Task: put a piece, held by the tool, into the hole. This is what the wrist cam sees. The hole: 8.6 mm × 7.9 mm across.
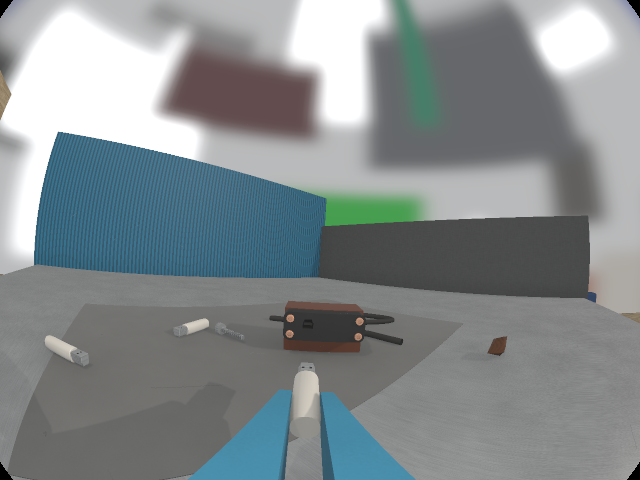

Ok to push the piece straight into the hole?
Yes. It's lined up and straight, so slide it straight in.
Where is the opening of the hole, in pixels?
x=308, y=324
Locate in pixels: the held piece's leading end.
x=306, y=368
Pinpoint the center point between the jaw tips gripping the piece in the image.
x=305, y=398
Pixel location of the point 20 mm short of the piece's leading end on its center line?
x=306, y=389
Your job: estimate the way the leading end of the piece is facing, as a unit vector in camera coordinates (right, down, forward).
[-0.04, 0.08, 1.00]
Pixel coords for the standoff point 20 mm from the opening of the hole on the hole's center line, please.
x=307, y=331
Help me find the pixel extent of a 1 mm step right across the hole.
1.2
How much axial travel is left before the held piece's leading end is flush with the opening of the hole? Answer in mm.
Can't tell exactly at this size: about 74 to 96 mm. A closer look would settle it.
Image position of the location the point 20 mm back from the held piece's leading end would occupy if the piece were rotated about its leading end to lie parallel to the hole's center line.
x=306, y=389
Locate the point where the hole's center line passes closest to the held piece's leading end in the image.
x=306, y=368
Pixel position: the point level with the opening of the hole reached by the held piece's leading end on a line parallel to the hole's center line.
x=308, y=324
